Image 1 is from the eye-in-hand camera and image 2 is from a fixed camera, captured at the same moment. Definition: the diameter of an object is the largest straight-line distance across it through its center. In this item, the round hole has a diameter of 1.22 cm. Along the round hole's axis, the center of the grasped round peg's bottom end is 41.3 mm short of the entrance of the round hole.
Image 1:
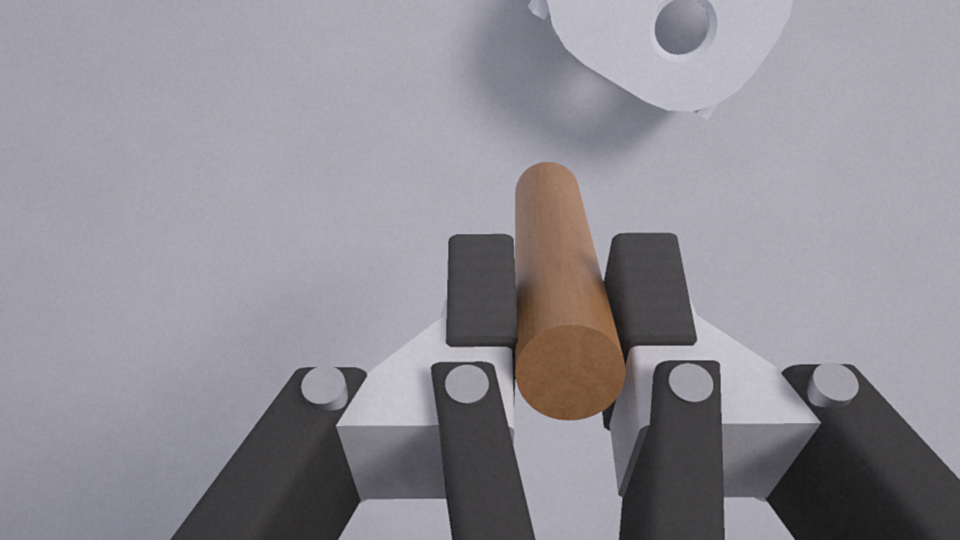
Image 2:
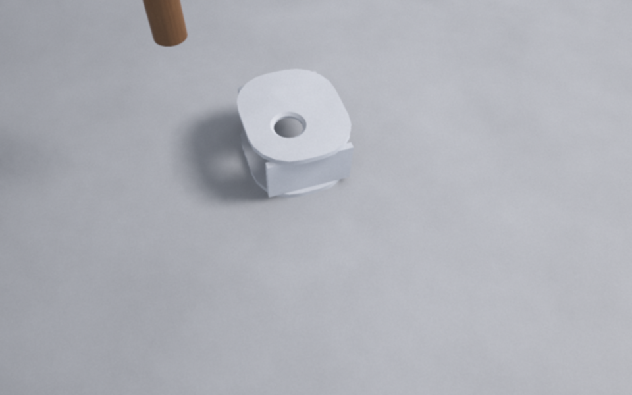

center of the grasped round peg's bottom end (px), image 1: [547, 193]
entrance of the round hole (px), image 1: [683, 27]
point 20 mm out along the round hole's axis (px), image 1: [707, 37]
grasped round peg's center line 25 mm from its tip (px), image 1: [553, 239]
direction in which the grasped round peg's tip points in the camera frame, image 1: [0.04, -0.39, 0.92]
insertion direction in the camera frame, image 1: [0.00, -0.39, 0.92]
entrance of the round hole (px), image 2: [288, 124]
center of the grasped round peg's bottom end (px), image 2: [170, 36]
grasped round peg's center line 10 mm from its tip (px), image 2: [164, 11]
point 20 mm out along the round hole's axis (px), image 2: [288, 88]
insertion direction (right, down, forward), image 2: [-0.04, 0.59, 0.81]
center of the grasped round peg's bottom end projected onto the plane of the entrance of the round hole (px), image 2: [188, 118]
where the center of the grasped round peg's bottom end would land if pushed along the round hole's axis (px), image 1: [533, 141]
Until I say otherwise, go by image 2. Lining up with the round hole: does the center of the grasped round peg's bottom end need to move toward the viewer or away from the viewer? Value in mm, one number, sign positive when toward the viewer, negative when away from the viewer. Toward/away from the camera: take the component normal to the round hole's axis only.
8.8
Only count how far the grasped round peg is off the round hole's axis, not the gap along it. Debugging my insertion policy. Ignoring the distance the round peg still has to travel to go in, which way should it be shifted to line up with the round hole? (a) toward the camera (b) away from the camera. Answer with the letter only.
a
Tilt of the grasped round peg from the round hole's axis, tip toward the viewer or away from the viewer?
toward
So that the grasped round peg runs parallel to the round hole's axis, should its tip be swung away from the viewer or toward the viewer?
away
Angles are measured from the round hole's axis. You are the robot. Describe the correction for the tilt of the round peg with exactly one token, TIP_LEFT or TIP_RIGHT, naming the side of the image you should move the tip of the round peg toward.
TIP_LEFT
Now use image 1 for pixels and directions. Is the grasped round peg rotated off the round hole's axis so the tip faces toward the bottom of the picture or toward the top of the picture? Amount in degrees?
0.1° up
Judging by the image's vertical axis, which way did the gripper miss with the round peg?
Down
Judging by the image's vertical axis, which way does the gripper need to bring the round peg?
Up
